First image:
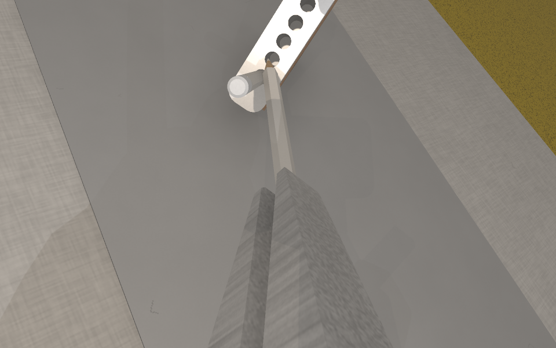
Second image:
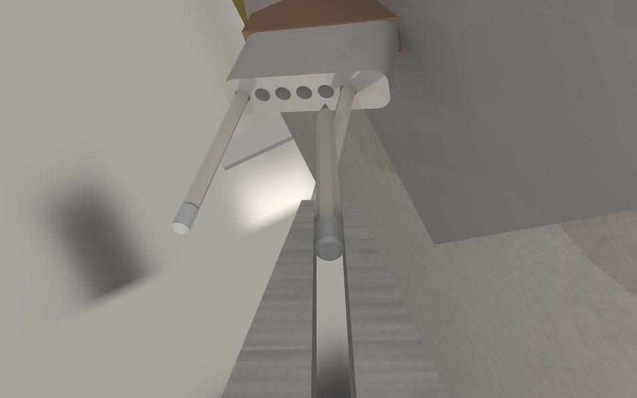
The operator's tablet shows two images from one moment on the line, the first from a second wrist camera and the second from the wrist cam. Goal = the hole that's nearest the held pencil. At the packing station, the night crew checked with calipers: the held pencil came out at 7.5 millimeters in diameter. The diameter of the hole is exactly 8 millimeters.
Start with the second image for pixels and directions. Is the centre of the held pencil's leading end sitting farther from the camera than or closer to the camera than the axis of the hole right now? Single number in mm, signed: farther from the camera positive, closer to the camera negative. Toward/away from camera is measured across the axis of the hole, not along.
+0.9

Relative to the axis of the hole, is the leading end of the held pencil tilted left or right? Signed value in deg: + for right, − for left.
-5

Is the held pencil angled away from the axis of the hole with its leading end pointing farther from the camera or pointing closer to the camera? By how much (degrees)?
24° farther

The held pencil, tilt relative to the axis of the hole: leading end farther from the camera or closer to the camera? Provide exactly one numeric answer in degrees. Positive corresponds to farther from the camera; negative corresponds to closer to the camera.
+24
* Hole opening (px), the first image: (272, 59)
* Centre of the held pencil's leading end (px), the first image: (268, 59)
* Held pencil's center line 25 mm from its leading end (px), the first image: (271, 81)
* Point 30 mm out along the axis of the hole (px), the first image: (267, 59)
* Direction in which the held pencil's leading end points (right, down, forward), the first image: [-0.08, -0.63, 0.77]
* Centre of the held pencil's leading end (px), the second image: (324, 104)
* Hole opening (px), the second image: (325, 91)
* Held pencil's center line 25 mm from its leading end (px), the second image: (325, 122)
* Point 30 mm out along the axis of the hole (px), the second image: (313, 133)
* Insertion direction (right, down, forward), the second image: [0.20, -0.77, 0.61]
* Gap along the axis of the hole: 7.8 mm
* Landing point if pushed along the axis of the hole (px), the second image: (328, 93)
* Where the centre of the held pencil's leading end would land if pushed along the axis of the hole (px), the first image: (269, 59)
